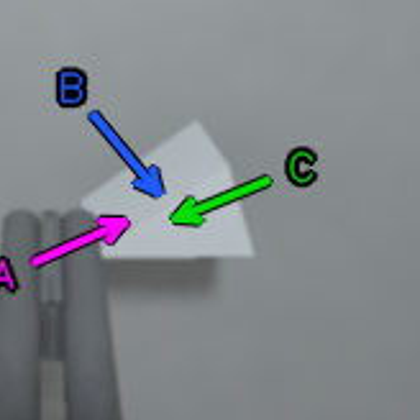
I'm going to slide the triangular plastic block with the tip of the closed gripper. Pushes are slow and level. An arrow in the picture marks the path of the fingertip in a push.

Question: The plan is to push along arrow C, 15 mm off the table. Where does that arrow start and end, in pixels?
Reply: From (267, 180) to (176, 218)

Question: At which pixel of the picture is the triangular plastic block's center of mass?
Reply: (176, 198)

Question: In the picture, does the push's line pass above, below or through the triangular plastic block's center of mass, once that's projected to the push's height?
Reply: Below it

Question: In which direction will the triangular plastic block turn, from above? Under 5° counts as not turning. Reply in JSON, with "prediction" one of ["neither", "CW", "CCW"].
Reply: {"prediction": "CW"}
